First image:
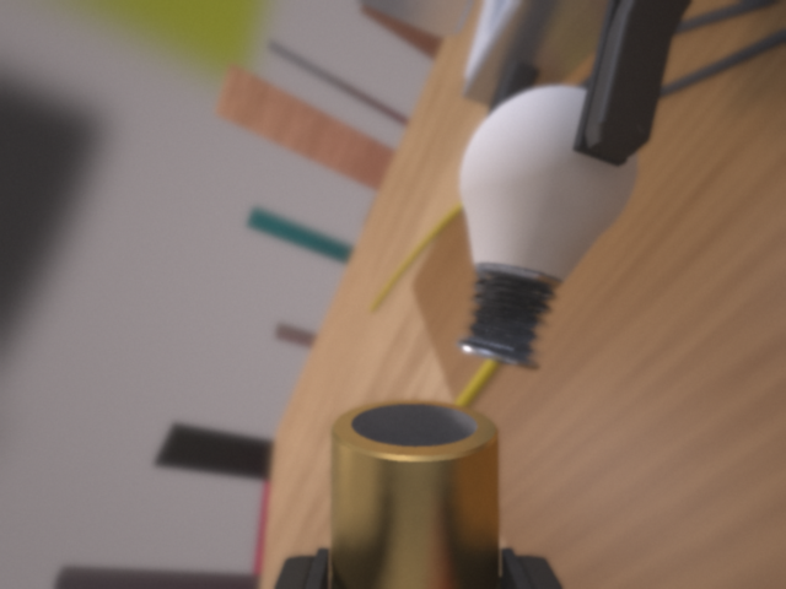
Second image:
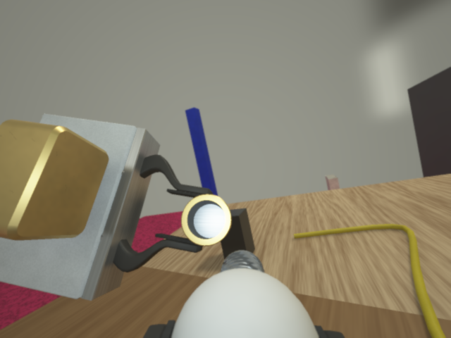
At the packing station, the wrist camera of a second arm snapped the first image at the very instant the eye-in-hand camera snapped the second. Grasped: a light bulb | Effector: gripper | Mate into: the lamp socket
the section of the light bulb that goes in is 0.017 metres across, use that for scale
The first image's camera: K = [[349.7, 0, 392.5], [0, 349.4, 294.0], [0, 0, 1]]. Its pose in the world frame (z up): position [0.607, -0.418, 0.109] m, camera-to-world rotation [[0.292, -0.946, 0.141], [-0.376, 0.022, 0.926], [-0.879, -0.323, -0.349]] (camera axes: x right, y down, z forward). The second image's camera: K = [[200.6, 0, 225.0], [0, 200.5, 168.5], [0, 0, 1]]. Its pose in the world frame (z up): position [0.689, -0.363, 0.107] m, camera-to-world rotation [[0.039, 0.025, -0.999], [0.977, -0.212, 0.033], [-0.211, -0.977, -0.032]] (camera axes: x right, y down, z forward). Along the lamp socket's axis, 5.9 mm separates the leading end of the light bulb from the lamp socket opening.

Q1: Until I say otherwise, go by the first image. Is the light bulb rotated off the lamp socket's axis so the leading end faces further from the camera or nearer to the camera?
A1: Nearer
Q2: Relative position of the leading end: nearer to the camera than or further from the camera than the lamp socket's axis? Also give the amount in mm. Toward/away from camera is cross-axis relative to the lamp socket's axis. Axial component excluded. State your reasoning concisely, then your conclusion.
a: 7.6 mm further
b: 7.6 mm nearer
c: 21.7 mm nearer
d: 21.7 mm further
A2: Leading end at (495, 358), lamp socket at (413, 421)
Gap along the axis ≈ 5.9 mm
Pushed straight in, it lands at (495, 388)
Its miss has a component of 36.3 px further from the camera
Scale that way ≈ 1.67 px/mm
Offset = 36.3 / 1.67 = 21.7 mm
Answer: d
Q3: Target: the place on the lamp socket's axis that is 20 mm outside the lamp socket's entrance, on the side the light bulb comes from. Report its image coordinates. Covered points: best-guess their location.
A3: (412, 279)
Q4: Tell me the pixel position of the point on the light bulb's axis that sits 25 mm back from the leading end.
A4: (526, 234)
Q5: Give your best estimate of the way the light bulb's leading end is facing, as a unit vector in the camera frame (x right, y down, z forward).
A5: [-0.25, 0.97, -0.02]
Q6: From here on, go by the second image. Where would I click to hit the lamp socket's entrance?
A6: (206, 219)
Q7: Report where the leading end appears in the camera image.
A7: (242, 270)
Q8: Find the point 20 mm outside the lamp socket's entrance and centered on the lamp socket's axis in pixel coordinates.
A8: (199, 216)
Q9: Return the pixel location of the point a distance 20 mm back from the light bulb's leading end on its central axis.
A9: (243, 302)
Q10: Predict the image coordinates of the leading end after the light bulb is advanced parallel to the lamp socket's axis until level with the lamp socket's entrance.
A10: (241, 268)
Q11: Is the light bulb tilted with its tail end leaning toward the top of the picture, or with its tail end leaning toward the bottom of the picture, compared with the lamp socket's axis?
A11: Down
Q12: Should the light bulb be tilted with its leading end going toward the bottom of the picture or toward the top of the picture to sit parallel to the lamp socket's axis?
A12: Down
